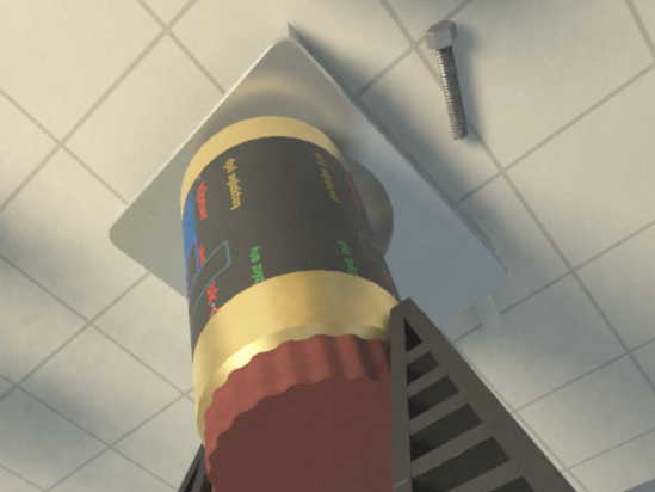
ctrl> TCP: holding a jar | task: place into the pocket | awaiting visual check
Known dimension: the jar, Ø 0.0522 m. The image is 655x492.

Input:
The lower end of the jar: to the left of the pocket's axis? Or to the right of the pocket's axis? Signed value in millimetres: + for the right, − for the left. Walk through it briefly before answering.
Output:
Leading end at x=266, y=197, pocket at x=311, y=230
Gap along the axis ≈ 6.6 mm
Pushed straight in, it lands at x=266, y=187
Its miss has a component of 45.3 px to the left
Scale that way ≈ 3.12 px/mm
Offset = 45.3 / 3.12 = 14.5 mm
=> -14.5
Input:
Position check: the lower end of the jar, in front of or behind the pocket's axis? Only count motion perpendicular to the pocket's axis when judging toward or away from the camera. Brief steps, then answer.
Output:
Leading end at x=266, y=197, pocket at x=311, y=230
Gap along the axis ≈ 6.6 mm
Pushed straight in, it lands at x=266, y=187
Its miss has a component of 42.5 px toward the viewer
Scale that way ≈ 2.86 px/mm
Offset = 42.5 / 2.86 = 14.9 mm
=> In front
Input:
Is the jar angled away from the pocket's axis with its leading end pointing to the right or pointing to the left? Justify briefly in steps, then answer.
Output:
Leading end at x=266, y=197
50 mm back along its center line: x=289, y=298
If it were straight, that would be at x=260, y=293
The difference has a component of 28.0 px to the right
At about 3.87 px/mm, that's 28.0 / 3.87 = 7.2 mm
Its back end leans asin(7.2 / 50) = 8° that way, so its leading end points to the left
=> Left
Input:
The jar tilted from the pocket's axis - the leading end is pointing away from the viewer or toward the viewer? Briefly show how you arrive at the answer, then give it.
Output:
If it were straight, the jar would be seen about 28° from end-on
It's seen about 31° from end-on
Its back end leans 31 - 28 = 3° away from the viewer, so its leading end points toward the viewer
=> Toward
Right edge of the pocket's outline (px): x=393, y=230
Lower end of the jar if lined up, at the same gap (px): x=312, y=240
